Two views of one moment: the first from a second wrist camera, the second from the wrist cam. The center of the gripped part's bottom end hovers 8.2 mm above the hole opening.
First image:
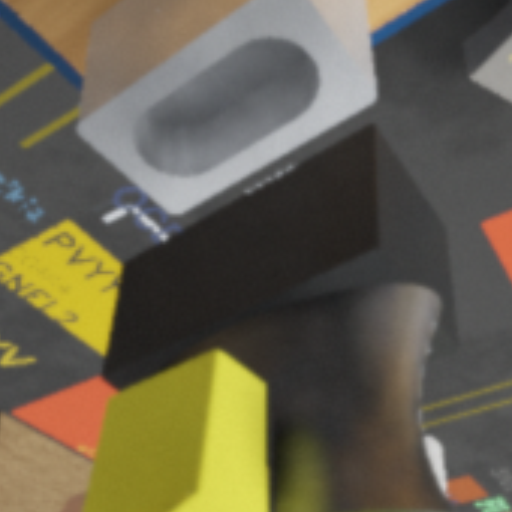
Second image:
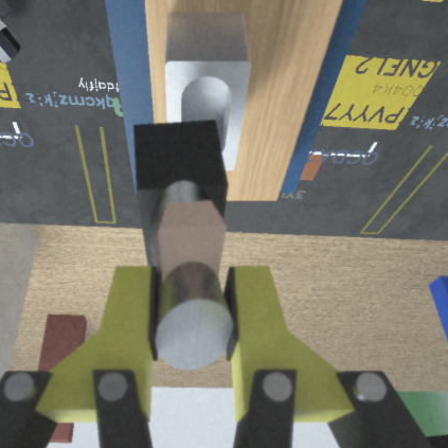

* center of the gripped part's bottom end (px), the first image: (280, 191)
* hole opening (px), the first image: (223, 113)
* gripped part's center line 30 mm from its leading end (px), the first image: (271, 383)
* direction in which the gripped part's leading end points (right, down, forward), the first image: [0.06, -0.84, 0.53]
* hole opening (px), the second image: (204, 123)
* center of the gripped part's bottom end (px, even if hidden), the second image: (172, 154)
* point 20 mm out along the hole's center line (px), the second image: (206, 181)
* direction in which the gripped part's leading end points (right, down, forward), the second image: [-0.09, -0.88, 0.47]
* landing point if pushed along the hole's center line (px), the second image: (173, 132)
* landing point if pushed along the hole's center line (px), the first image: (278, 145)
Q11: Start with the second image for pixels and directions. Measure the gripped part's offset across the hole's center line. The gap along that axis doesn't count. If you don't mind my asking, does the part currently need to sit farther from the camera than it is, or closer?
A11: closer
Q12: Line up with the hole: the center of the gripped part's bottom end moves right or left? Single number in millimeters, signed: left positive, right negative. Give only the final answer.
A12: -8
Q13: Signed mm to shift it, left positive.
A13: -8 mm
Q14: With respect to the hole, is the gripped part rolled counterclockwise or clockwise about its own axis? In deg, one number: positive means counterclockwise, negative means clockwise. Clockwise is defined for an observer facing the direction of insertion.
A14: 0
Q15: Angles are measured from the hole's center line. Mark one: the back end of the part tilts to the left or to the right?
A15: right
